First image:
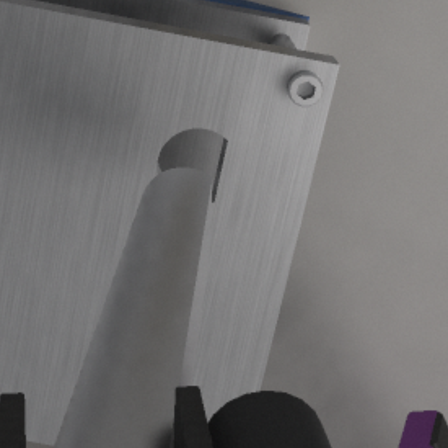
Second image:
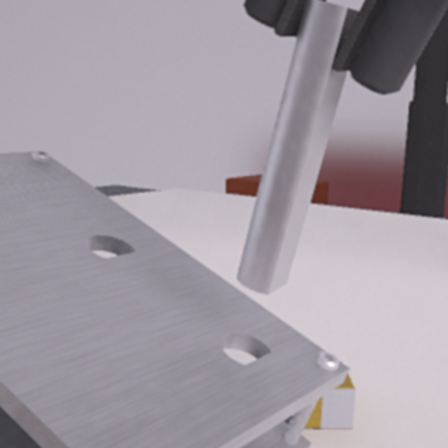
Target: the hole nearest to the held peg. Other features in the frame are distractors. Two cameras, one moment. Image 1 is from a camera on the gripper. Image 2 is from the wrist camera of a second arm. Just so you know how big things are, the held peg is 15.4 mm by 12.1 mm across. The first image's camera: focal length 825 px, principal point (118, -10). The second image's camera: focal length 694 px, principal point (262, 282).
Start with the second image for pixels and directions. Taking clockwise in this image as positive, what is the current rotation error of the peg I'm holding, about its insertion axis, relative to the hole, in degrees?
-10°
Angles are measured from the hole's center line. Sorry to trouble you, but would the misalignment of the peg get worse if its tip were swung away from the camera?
No
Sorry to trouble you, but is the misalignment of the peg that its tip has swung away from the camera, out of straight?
No
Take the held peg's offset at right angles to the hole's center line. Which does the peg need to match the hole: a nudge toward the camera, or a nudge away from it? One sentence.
It needs a nudge toward the camera.
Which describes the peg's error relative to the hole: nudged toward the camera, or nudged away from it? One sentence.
It's nudged away from the camera.
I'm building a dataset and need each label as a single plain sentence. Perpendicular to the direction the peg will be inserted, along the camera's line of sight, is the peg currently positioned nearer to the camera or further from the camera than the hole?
It is positioned further from the camera.
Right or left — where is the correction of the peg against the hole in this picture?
Right
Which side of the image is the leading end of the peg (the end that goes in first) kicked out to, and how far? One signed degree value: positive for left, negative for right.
-6°
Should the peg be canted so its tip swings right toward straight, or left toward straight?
Left
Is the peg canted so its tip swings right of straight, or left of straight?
Right
